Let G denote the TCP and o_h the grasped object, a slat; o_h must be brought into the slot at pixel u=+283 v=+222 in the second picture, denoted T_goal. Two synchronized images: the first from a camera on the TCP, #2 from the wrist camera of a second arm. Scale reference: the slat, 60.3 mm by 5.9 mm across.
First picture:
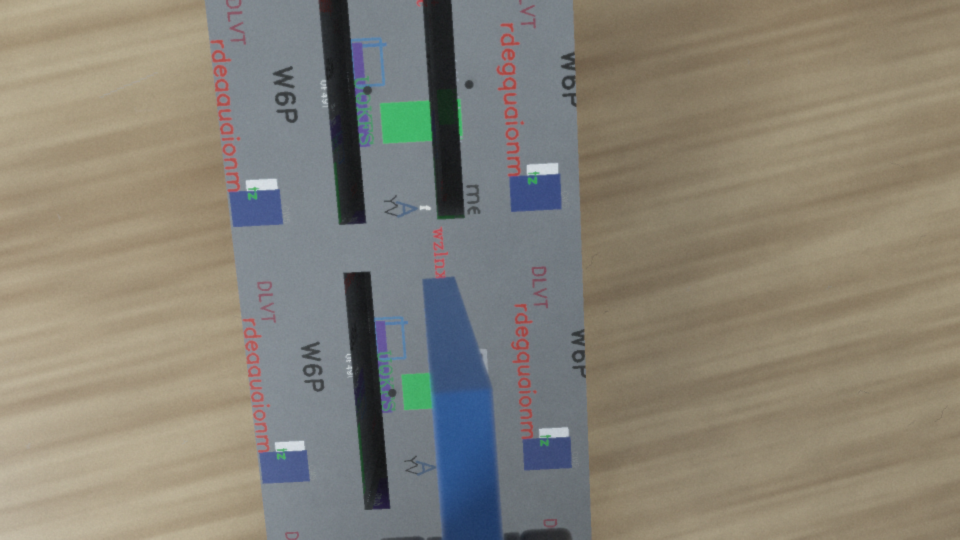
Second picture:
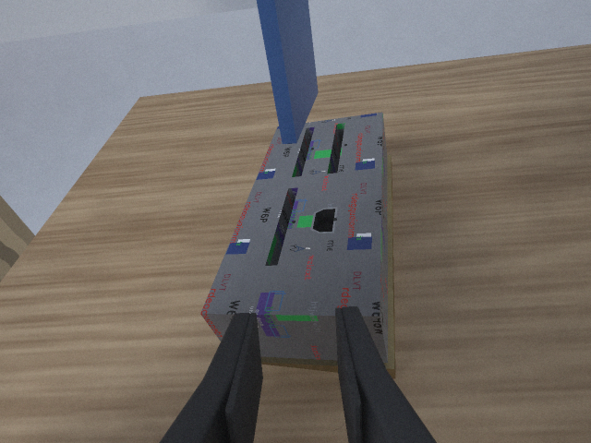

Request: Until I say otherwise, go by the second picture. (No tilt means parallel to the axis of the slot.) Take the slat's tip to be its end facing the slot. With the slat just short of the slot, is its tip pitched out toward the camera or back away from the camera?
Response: Out toward the camera
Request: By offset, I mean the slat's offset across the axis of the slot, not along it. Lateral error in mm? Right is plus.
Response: 25.1 mm
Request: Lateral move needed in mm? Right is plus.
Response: -25.1 mm
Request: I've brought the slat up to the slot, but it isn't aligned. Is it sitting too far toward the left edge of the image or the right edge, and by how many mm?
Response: The right edge, 25.1 mm
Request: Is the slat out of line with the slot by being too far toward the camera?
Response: No
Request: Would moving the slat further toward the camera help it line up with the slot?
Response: Yes
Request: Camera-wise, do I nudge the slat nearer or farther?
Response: nearer
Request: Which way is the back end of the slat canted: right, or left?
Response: It's canted right.
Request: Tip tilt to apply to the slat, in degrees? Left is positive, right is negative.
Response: -7°
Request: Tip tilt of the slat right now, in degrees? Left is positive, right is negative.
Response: +7°
